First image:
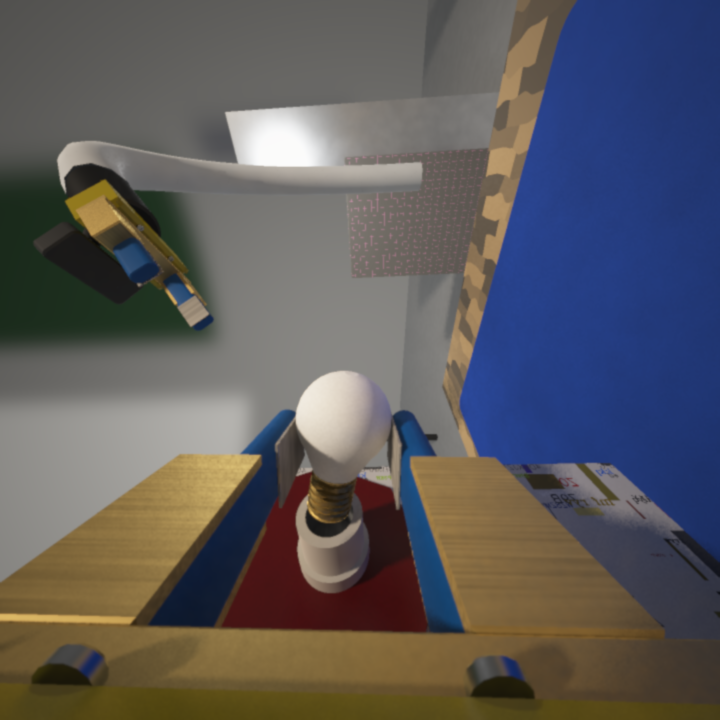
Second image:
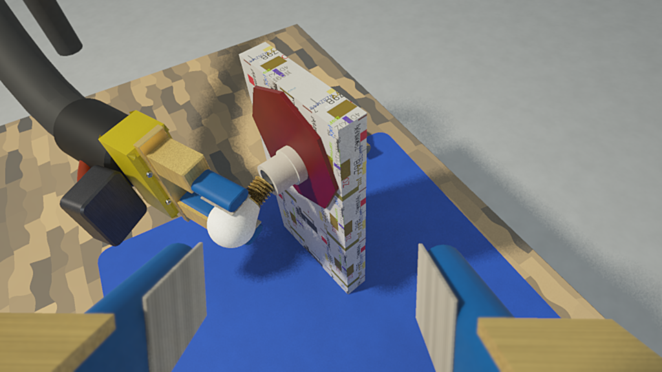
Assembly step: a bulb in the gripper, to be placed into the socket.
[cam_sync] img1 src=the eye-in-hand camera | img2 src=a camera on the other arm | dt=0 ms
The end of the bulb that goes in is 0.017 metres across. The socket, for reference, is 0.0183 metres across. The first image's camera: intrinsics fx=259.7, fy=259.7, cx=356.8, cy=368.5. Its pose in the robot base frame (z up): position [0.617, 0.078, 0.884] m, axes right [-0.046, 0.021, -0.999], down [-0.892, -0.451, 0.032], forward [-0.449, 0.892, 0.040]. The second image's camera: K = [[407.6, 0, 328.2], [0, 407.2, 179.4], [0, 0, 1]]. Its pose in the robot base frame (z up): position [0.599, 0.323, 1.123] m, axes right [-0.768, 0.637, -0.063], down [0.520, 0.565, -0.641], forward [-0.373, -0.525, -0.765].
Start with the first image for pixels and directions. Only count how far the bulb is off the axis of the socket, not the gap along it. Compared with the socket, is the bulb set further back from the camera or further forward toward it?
Further back

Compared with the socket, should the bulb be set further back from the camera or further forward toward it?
Further forward

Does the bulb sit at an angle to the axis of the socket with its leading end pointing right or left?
left

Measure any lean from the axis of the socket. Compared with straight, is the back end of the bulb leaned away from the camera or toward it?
Away from the camera

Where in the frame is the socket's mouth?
(329, 513)

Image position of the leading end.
(328, 506)

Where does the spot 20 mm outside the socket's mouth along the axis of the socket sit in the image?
(323, 475)

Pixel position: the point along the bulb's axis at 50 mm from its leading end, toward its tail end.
(350, 382)

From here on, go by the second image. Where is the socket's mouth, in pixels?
(267, 180)

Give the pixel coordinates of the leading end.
(265, 183)

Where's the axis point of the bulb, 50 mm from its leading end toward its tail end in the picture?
(219, 239)

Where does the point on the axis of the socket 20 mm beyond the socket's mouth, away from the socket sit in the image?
(244, 195)

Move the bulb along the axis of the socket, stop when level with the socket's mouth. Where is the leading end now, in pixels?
(268, 181)

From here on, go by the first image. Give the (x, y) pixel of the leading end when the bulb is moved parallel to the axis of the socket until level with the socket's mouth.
(329, 510)
